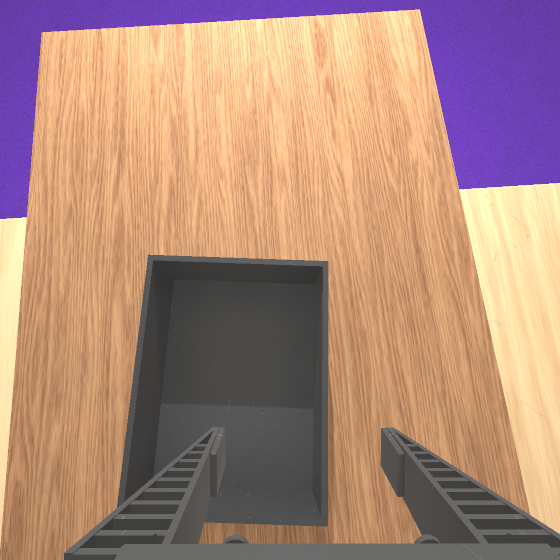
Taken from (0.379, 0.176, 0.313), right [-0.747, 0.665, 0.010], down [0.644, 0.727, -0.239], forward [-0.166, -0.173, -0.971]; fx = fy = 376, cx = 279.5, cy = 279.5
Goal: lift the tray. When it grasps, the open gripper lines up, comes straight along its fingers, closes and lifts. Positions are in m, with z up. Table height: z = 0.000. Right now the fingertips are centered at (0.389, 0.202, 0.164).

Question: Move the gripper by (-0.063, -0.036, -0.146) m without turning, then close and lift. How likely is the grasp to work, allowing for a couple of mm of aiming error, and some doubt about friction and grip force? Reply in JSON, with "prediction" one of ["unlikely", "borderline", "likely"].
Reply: {"prediction": "likely"}

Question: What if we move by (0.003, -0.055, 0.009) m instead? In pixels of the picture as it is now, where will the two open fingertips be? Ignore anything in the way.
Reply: (120, 335) and (275, 335)

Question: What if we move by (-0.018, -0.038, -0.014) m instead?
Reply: (205, 339) and (338, 339)
